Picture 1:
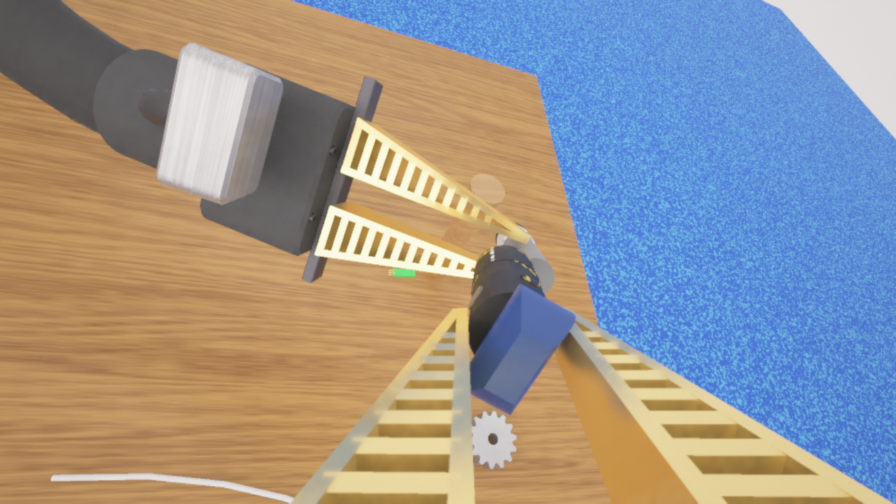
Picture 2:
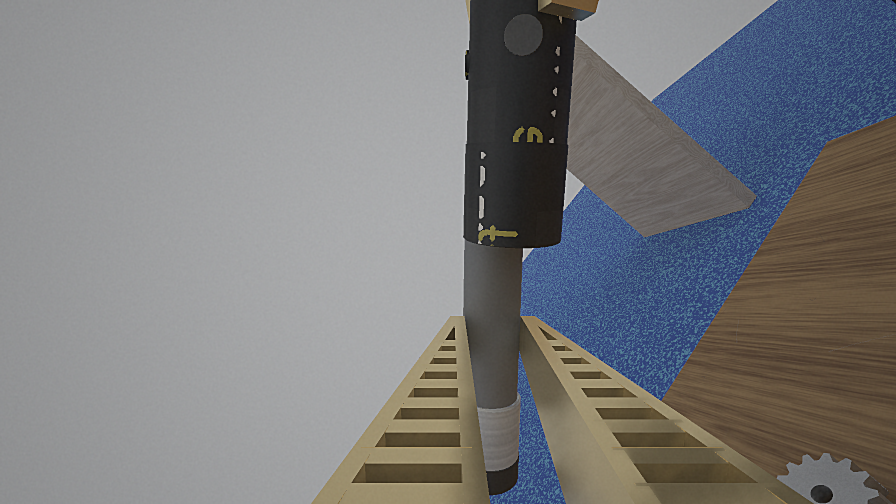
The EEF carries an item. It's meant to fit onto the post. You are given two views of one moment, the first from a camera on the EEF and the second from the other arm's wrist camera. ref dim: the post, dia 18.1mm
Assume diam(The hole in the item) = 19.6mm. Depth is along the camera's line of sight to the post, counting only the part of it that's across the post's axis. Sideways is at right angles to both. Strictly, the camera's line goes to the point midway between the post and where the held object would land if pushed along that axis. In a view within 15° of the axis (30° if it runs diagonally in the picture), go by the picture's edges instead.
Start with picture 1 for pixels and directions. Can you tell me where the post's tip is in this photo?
(533, 277)

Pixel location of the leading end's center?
(503, 274)

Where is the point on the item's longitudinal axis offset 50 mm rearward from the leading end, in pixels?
(510, 320)

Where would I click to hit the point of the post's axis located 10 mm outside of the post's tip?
(538, 285)

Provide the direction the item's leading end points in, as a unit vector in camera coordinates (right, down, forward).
[0.10, -0.23, 0.97]

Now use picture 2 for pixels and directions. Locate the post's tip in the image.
(493, 237)

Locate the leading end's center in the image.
(511, 238)

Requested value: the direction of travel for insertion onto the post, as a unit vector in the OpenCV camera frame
[-0.01, 0.99, 0.15]

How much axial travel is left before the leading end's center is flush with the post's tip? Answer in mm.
1.0 mm

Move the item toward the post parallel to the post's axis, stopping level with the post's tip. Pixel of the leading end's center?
(510, 242)

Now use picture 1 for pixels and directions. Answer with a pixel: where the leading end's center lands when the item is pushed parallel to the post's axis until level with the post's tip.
(503, 273)

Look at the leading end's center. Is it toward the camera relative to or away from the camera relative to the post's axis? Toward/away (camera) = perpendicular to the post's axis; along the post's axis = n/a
Toward

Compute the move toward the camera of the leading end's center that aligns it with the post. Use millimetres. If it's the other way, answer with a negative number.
-7.3

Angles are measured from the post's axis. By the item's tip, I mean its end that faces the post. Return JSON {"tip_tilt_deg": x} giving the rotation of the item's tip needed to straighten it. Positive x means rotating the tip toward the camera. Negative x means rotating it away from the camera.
{"tip_tilt_deg": 3}

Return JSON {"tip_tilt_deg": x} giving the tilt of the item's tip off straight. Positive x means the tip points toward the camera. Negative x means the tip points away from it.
{"tip_tilt_deg": -3}

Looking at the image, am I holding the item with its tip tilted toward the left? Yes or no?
No

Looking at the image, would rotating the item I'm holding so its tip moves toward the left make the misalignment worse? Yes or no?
No

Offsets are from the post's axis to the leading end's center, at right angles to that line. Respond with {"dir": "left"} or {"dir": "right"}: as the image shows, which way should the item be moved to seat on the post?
{"dir": "right"}

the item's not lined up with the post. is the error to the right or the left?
to the left

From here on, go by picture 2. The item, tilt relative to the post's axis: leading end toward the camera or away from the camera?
Away

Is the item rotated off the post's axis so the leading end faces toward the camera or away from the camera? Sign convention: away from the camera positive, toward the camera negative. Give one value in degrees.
+4
